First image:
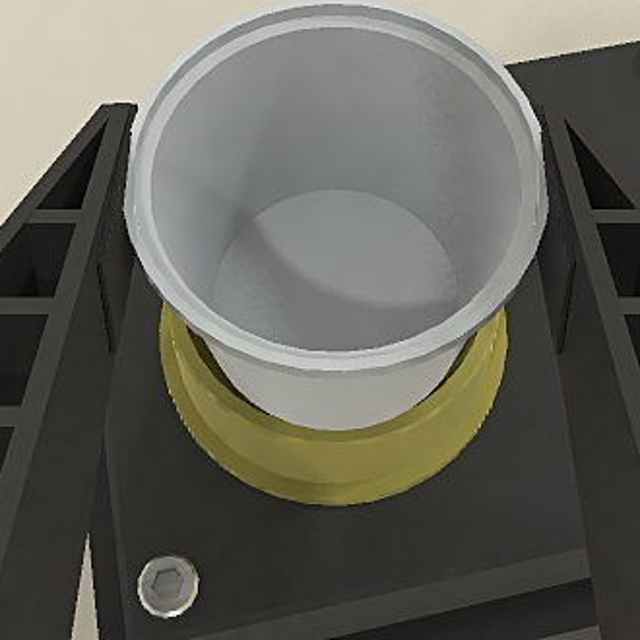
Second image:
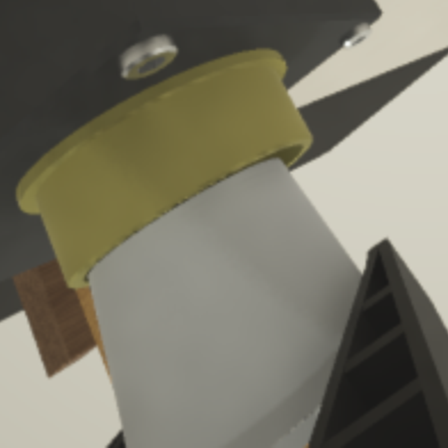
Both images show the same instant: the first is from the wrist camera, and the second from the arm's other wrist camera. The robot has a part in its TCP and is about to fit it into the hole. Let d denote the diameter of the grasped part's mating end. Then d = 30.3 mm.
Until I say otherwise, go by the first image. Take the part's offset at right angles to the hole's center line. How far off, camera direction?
3.1 mm too close to the camera.
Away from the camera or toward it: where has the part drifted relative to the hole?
Toward it
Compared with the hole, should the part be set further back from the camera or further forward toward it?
Further back
